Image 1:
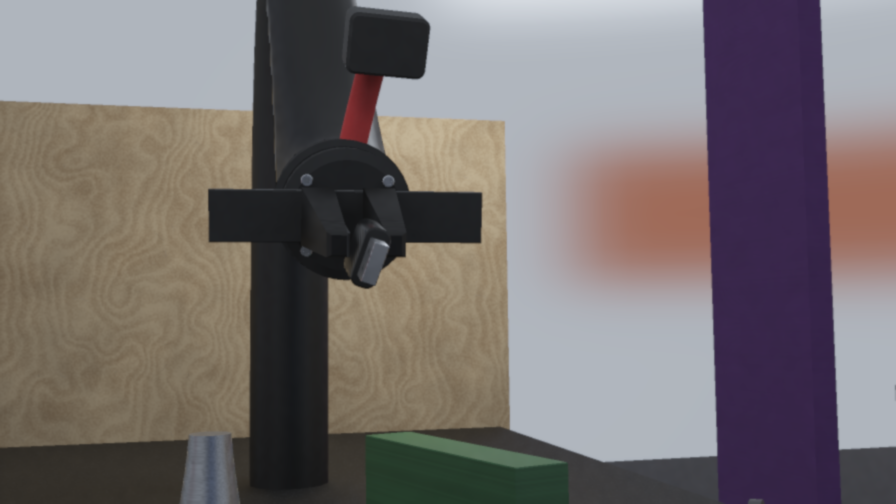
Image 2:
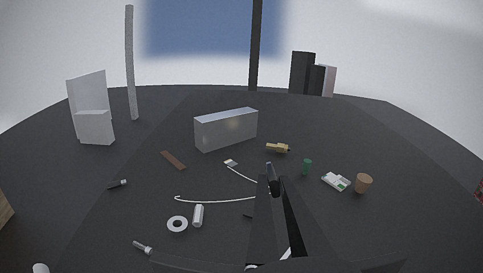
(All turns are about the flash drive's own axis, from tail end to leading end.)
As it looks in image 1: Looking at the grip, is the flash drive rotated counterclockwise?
No

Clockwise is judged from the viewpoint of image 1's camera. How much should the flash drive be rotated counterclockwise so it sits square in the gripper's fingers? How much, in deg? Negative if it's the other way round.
+19
